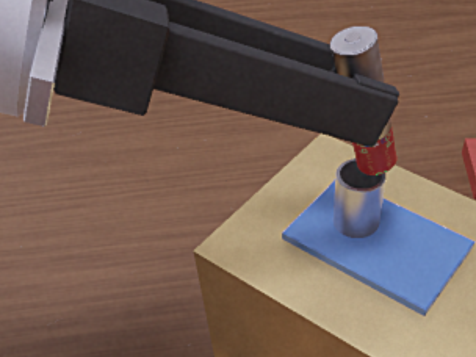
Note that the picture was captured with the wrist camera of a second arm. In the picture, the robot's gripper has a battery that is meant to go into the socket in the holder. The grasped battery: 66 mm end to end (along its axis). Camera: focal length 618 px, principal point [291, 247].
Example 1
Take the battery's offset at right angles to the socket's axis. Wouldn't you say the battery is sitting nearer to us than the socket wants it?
No
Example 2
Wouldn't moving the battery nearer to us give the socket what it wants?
Yes
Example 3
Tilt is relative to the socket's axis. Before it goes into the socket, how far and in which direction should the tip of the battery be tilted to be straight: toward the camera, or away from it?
4° toward the camera
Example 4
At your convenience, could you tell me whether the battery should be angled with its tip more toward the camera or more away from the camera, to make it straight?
Toward
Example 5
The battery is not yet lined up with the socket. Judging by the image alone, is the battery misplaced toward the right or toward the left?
Toward the right
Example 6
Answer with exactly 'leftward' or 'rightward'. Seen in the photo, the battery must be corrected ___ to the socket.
leftward
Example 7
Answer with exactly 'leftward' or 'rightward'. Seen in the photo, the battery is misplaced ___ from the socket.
rightward
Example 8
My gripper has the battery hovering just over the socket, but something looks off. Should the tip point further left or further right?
Further left.
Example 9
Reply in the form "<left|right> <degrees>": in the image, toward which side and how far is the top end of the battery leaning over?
left 13
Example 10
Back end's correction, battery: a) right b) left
a
